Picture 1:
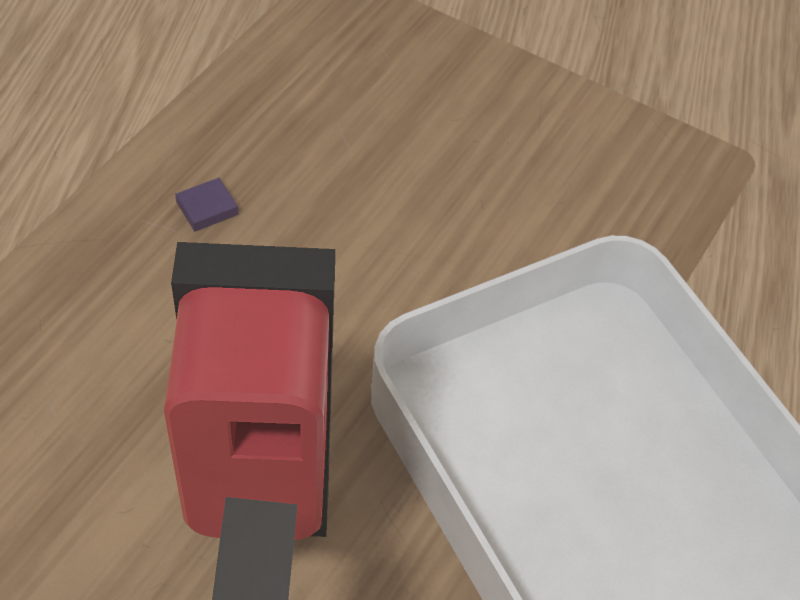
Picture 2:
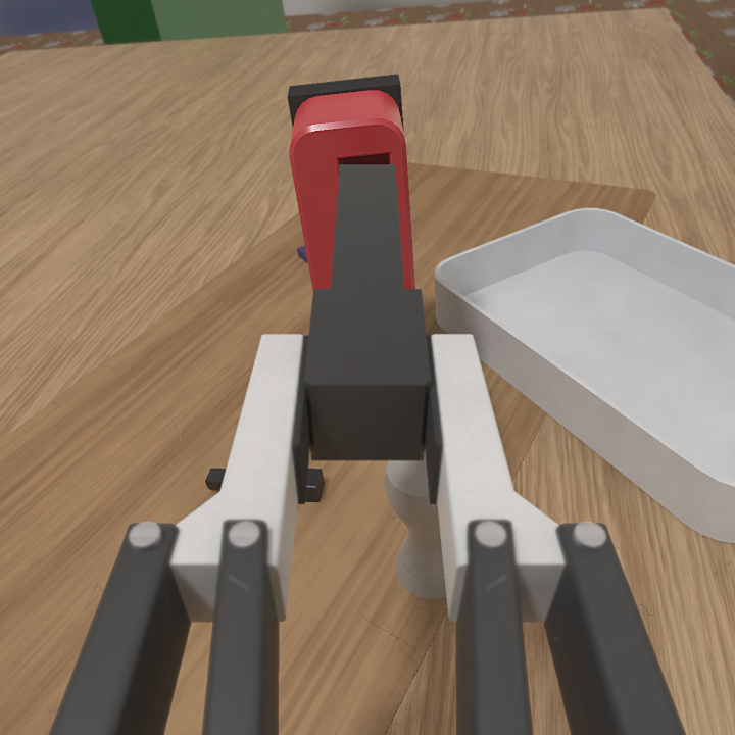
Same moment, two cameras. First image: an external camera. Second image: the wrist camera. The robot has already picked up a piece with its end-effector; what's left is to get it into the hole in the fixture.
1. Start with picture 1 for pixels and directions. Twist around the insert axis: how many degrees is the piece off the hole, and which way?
6°, clockwise
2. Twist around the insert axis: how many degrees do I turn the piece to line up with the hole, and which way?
6°, counterclockwise
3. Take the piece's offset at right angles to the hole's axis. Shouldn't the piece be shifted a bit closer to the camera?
No
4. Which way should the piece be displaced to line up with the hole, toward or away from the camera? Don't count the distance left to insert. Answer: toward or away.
away
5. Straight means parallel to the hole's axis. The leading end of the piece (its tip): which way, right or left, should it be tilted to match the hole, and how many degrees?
Left, 2°
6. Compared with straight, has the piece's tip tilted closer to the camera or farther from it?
Closer to the camera.
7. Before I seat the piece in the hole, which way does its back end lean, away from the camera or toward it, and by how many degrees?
Away from the camera, by 3 degrees.
